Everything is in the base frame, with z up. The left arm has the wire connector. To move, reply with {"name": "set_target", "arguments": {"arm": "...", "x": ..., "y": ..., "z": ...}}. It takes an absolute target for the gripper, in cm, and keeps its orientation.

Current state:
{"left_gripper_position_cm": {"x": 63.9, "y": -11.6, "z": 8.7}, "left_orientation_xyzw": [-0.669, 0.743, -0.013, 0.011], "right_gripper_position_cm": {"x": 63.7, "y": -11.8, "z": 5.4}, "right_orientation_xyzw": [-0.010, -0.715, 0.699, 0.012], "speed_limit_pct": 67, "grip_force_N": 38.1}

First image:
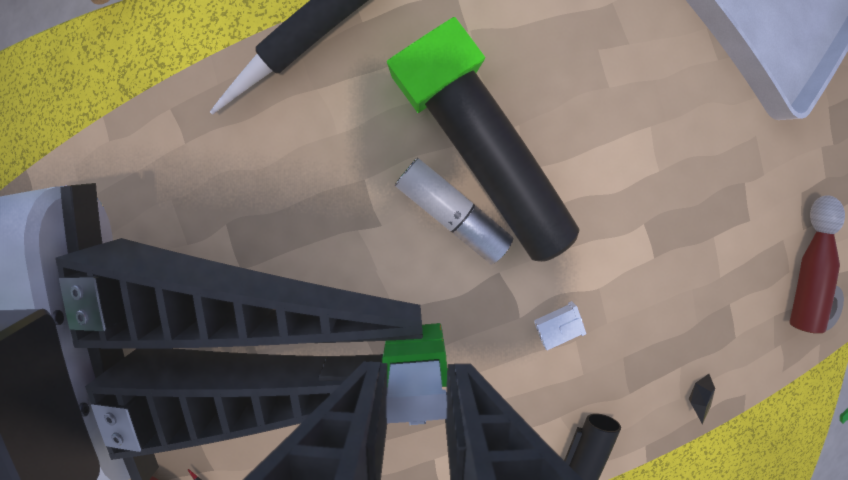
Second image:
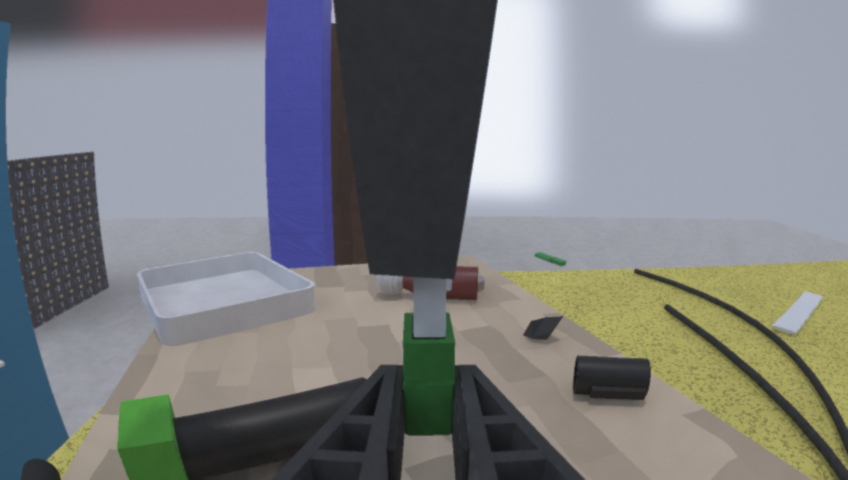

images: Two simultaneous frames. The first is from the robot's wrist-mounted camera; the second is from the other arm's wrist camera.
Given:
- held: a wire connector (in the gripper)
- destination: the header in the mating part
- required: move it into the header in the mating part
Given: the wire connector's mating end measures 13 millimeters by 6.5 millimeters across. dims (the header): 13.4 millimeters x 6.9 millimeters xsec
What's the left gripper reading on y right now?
-11.6 cm
